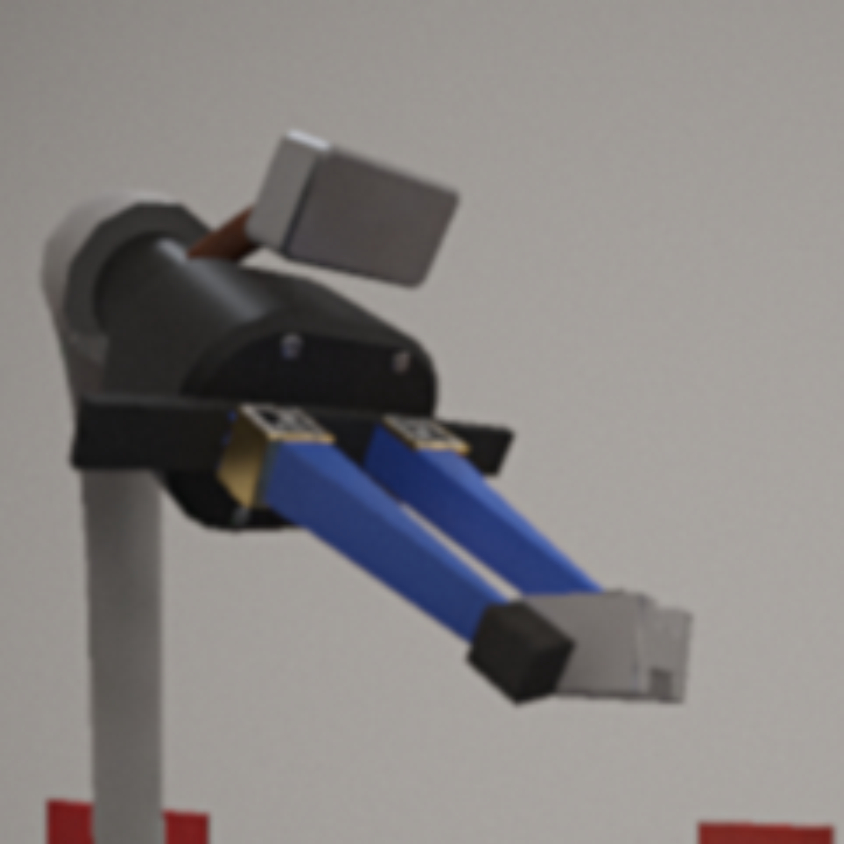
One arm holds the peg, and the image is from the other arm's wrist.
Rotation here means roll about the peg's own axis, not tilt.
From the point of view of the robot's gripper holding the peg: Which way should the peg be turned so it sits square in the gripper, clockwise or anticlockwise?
Clockwise
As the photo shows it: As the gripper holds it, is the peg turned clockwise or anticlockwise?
Clockwise
